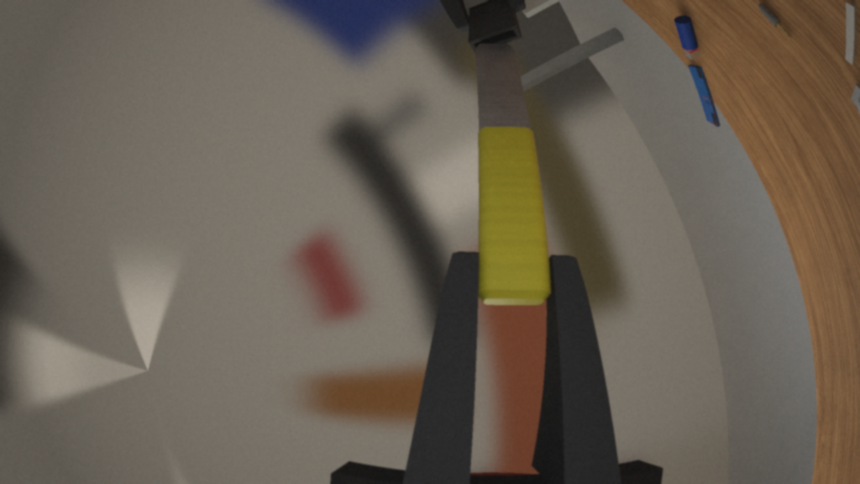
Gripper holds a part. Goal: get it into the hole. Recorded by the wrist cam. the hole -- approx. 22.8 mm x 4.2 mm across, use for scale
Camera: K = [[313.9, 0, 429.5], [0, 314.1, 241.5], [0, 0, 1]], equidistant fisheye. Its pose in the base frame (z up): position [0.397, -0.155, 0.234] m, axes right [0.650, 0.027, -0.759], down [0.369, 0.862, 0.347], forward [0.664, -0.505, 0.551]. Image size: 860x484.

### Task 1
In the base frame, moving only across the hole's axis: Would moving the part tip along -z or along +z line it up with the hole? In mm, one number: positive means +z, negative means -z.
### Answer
-2.0
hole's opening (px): (495,39)
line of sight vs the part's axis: 29°
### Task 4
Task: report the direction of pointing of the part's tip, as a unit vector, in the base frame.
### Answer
[0.00, -0.99, -0.14]
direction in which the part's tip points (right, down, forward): [0.08, -0.90, 0.42]
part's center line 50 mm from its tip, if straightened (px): (498,100)
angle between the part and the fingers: 0°
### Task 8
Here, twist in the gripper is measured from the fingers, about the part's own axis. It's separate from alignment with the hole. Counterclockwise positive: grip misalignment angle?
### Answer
+4°
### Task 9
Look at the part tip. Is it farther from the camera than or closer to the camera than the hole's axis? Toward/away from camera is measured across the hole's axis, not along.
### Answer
farther
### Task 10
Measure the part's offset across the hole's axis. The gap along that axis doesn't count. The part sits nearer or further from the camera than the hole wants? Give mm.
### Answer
Further, 2.6 mm.
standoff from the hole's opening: 0.3 mm
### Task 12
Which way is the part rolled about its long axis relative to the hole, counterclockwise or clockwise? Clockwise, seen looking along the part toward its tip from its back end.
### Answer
clockwise
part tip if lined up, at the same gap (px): (495,40)
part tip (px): (493,44)
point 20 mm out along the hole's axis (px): (497,58)
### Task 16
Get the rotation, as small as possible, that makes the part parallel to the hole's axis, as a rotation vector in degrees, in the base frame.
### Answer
[2, 0, 0]
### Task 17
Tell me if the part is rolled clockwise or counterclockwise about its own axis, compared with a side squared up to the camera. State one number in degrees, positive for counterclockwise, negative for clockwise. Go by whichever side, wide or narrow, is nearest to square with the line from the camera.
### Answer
-7
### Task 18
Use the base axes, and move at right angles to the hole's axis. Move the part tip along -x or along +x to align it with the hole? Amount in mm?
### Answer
-x, 1.8 mm
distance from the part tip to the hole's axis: 2.7 mm
